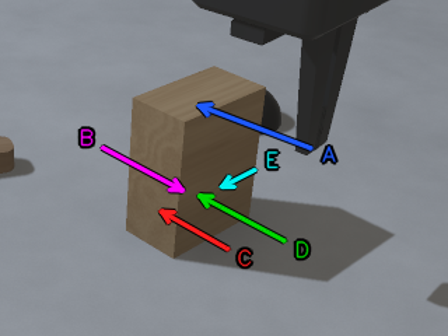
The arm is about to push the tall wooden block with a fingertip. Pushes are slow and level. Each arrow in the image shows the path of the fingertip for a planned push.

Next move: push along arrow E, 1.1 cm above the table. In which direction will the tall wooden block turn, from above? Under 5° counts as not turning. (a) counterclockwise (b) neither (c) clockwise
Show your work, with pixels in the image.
The push goes from (254, 169) to (221, 186).
In the image, it goes mostly left.
The center of mass is at (194, 160). Projected to the push's height, it's at (190, 203).
The push's line passes through the center of mass.
Pushing left, through the center of mass, slides it with almost no turn.
Answer: b
